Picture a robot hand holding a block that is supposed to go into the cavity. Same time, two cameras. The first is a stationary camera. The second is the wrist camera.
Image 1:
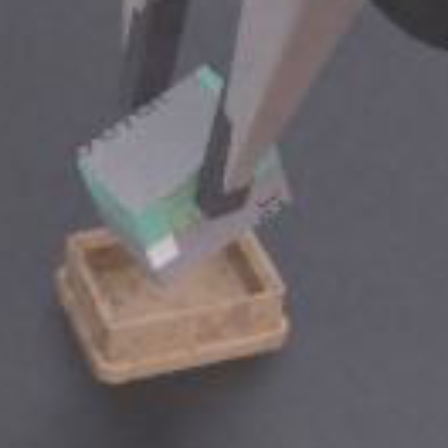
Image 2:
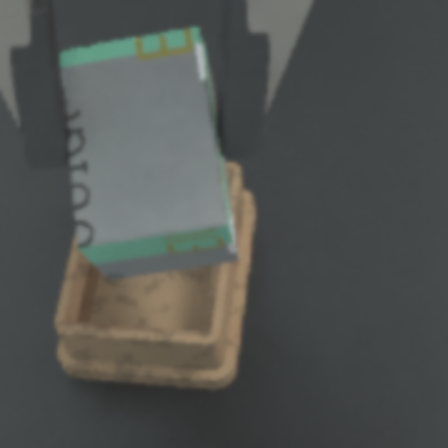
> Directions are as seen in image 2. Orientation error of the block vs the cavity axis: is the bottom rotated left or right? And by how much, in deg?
5° right

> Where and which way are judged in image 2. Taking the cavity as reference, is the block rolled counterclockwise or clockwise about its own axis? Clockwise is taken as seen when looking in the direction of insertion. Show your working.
Across its bottom, its midline runs from [102, 191] to [224, 171]
Matched to the cavity, that would run from [102, 178] to [224, 184]
So it's rolled about 12° counterclockwise
Final answer: Counterclockwise

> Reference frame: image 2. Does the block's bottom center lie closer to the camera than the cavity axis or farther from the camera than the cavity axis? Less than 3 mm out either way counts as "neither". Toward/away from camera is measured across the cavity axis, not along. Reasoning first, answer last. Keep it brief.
Image 2: bottom at [163, 181], cavity at [151, 244]
Image 1: bottom at [197, 215], cavity at [174, 264]
Let g be the gap along the axis, d the offset away from image 2's camera, and s the offset to the right in image 2
s ≈ 4.9 mm
In image 2 it looks 10.5 mm out along the axis: 0.57 g + 0.82 d - 0.02 s = 10.5
In image 1 it looks 3.8 mm across the axis (right is positive): 0.72 d + 0.7 s = 3.8
Solving: g = 17.9 mm, d = 0.5 mm
Final answer: neither

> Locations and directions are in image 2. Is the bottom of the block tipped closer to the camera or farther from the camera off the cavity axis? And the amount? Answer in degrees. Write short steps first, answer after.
If it were straight, the block would be seen about 38° from end-on
It's seen about 19° from end-on
Its back end leans 38 - 19 = 19° closer to the camera, so its bottom points farther from the camera
Final answer: 19° farther

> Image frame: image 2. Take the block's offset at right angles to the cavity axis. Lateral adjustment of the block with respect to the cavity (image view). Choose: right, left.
Left

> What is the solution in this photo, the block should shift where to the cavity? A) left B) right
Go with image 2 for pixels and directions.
A
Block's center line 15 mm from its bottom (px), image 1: [181, 170]
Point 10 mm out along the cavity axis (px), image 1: [178, 230]
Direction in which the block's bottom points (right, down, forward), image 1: [0.30, 0.54, 0.79]
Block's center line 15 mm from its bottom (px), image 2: [150, 154]
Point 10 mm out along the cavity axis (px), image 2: [143, 214]
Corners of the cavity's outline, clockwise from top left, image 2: [106, 172], [223, 176], [201, 326], [74, 317]
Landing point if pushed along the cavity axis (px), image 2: [175, 236]
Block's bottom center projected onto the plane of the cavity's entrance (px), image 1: [190, 275]

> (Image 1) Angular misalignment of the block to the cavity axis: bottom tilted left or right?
Right

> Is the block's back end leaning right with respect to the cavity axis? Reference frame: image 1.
No
